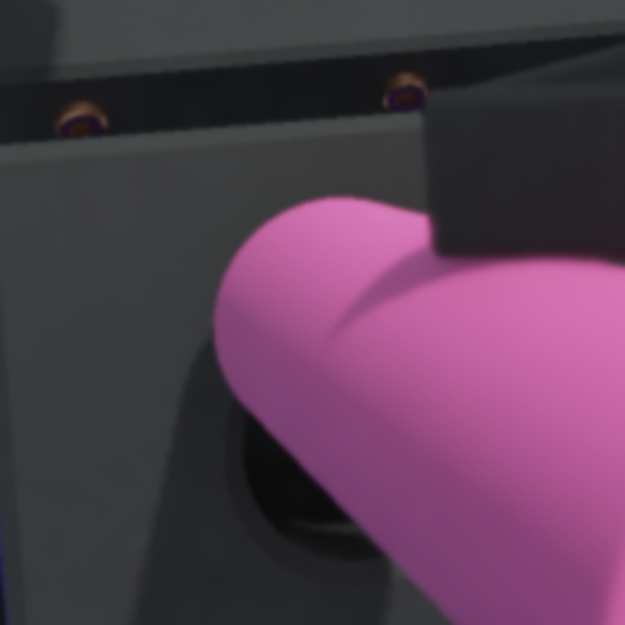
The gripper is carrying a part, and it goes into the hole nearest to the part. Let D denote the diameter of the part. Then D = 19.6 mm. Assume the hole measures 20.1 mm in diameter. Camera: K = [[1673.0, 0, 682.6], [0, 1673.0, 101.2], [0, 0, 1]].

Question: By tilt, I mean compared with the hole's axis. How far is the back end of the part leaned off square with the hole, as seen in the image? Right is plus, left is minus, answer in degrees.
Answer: 2°

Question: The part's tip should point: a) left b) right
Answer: b

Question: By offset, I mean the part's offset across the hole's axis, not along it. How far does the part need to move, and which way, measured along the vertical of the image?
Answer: 11 mm toward the bottom

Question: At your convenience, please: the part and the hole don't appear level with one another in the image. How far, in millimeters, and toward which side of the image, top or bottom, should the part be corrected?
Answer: Toward the bottom, 11 mm

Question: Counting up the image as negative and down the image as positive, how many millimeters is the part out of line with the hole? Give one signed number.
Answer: -11 mm

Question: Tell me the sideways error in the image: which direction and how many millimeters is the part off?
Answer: Left, 4 mm

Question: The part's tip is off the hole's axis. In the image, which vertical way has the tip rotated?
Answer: Up

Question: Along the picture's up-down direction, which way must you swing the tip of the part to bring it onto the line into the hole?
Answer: Downward
